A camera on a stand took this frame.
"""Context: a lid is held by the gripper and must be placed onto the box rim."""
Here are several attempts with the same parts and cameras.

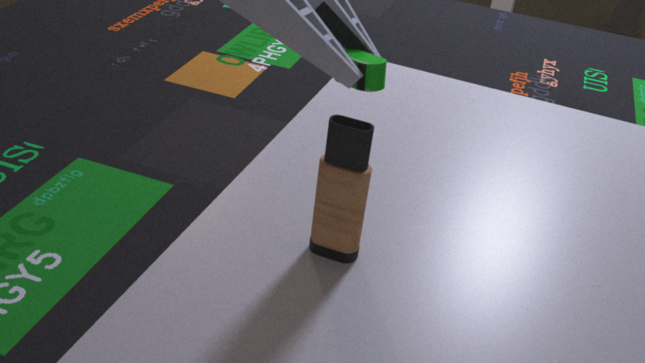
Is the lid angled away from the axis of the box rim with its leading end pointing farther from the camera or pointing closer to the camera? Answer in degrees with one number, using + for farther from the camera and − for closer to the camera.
-8

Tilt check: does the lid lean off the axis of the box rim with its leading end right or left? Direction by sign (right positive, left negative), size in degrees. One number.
+5

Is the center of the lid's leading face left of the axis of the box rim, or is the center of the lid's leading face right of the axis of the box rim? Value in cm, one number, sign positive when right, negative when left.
+0.08

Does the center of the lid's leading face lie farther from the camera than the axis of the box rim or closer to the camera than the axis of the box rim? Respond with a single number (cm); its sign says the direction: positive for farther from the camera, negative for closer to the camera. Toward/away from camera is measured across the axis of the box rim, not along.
+0.63
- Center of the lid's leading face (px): (359, 83)
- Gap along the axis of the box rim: 1.70 cm

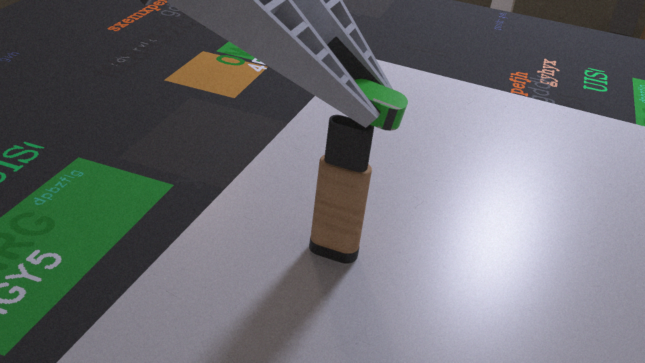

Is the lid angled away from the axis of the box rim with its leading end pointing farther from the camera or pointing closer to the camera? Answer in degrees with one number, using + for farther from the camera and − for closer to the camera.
+9

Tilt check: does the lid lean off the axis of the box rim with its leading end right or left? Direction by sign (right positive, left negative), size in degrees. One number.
-7

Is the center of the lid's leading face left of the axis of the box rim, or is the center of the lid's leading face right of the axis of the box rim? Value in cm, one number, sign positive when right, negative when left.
+0.87
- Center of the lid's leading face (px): (372, 115)
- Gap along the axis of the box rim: 0.50 cm

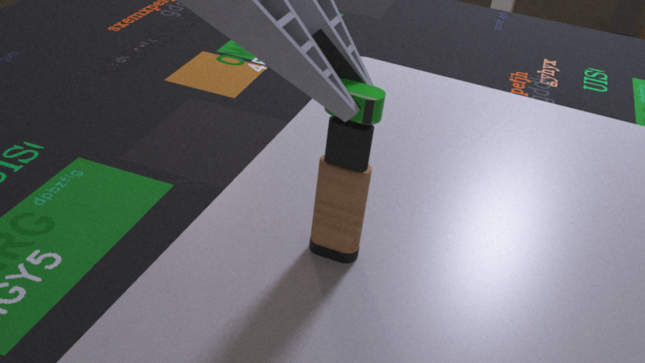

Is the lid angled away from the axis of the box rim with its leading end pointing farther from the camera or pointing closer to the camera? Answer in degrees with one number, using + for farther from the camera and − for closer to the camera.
0

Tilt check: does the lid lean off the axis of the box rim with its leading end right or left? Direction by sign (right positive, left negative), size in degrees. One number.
0

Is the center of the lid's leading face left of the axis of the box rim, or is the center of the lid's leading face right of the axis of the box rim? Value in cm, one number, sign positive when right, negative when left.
0.00

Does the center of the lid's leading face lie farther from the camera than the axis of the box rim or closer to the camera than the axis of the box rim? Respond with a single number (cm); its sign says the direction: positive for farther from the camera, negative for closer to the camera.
0.00
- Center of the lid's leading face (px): (352, 113)
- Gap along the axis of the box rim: 0.47 cm

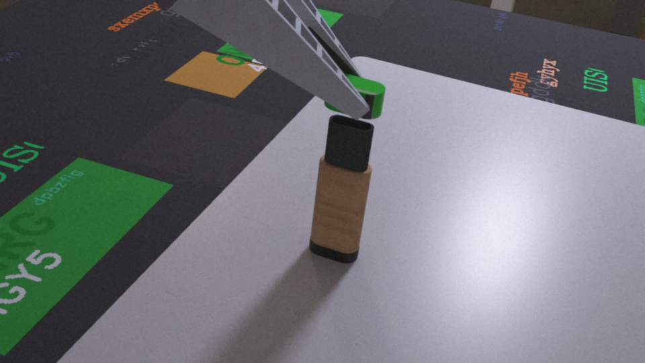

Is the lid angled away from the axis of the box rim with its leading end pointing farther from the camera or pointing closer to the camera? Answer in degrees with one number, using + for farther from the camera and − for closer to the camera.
+1

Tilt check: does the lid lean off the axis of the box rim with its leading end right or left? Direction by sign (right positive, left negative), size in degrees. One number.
0

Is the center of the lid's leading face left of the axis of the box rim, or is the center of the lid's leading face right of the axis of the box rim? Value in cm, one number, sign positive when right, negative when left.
-0.04

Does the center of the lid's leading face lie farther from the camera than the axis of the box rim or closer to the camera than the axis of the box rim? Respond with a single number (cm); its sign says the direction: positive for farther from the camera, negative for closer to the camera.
+0.02
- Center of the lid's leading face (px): (352, 108)
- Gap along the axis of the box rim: 0.72 cm

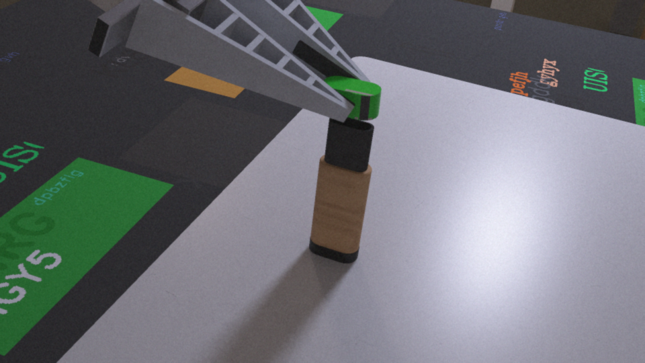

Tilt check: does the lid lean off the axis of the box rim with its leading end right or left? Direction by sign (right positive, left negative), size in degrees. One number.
+3

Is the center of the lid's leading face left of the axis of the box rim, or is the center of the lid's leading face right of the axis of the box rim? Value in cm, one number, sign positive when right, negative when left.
-0.15

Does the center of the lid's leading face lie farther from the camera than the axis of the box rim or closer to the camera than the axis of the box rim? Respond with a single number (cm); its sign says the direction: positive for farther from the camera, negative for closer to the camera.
+0.19
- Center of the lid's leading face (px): (350, 110)
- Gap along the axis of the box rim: 0.52 cm

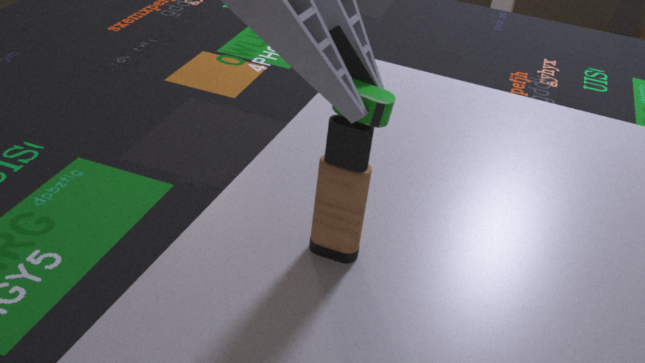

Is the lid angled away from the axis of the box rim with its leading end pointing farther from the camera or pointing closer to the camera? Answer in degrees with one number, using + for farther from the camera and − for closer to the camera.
+1

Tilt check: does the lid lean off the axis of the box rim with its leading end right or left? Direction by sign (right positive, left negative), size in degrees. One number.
-6

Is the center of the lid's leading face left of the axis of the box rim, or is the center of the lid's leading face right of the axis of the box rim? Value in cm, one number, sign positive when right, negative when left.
+0.33

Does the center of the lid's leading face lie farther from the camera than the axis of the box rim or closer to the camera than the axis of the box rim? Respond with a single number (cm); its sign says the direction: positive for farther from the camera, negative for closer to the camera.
-0.07
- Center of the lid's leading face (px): (360, 114)
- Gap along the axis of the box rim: 0.51 cm

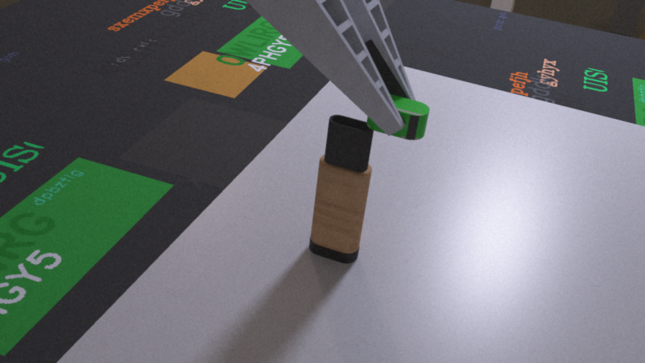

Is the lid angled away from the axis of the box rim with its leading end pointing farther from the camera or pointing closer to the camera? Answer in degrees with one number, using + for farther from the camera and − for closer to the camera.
0

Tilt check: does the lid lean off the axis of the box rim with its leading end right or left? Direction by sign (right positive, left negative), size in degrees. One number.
0

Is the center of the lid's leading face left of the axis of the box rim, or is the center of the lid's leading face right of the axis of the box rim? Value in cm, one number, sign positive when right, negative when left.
+1.99

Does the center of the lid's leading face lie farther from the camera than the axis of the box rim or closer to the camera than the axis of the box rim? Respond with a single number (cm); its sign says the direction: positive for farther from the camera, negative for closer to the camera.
-0.40
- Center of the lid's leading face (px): (395, 128)
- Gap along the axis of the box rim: 0.26 cm

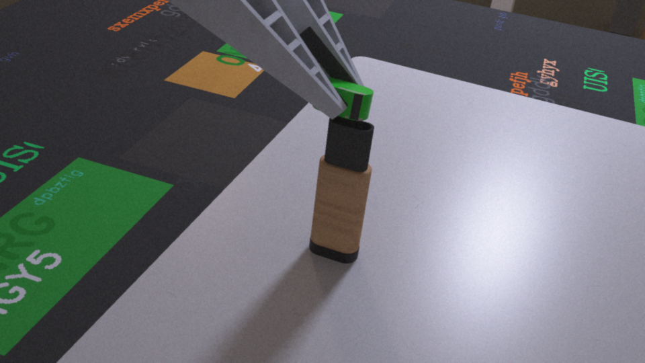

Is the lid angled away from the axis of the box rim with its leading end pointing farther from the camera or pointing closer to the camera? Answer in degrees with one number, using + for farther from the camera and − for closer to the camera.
-10

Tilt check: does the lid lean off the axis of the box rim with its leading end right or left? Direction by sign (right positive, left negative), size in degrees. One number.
-3

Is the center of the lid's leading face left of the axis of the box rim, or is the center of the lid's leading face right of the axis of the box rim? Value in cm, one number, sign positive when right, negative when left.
-0.59

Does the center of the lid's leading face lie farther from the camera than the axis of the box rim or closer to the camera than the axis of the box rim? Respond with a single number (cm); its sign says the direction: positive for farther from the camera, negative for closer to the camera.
+0.28
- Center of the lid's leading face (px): (340, 111)
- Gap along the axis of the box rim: 0.35 cm
